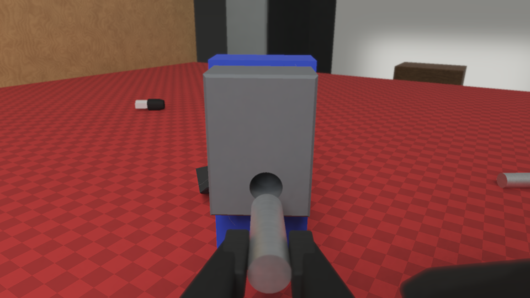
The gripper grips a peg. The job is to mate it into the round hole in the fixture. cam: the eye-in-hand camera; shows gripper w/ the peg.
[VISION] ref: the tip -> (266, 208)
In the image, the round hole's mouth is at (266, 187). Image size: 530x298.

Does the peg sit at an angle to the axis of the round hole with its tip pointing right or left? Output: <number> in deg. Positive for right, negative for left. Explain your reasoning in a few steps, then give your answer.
Tip at (266, 208)
30 mm back along its center line: (268, 257)
If it were straight, that would be at (265, 266)
The difference has a component of 3.4 px right
At about 3.85 px/mm, that's 3.4 / 3.85 = 0.9 mm
Its tail end leans asin(0.9 / 30) = 2° that way, so its tip points left
Final answer: -2
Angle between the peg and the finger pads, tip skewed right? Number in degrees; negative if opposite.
-2
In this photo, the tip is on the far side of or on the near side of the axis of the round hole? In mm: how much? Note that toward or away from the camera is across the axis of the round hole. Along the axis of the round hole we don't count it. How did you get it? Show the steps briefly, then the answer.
Tip at (266, 208), round hole at (266, 187)
Gap along the axis ≈ 10.5 mm
Pushed straight in, it lands at (267, 194)
Its miss has a component of 6.5 px to the far side
Scale that way ≈ 2.44 px/mm
Offset = 6.5 / 2.44 = 2.7 mm
Final answer: 2.7 mm to the far side
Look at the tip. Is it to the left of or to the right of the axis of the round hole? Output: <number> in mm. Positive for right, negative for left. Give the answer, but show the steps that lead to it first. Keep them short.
Tip at (266, 208), round hole at (266, 187)
Gap along the axis ≈ 10.5 mm
Pushed straight in, it lands at (267, 194)
Its miss has a component of 1.4 px right
Scale that way ≈ 2.72 px/mm
Offset = 1.4 / 2.72 = 0.5 mm
Final answer: 0.5
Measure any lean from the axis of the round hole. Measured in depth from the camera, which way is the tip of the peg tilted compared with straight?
Away from the camera
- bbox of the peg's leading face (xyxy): [251, 194, 282, 222]
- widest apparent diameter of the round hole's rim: 33 px
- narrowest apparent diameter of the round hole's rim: 30 px
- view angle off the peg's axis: 25 degrees
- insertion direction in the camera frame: [0.02, -0.35, 0.94]
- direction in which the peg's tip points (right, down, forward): [-0.01, -0.26, 0.97]
